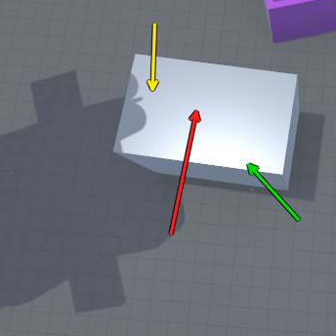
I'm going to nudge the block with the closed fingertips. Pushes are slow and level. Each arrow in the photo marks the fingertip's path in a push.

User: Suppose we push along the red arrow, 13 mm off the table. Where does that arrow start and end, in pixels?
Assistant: From [171, 233] to [196, 112]

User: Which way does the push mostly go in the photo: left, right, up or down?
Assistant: up

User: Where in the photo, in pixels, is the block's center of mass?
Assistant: [218, 128]

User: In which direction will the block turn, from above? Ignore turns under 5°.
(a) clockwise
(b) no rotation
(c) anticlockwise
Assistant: a
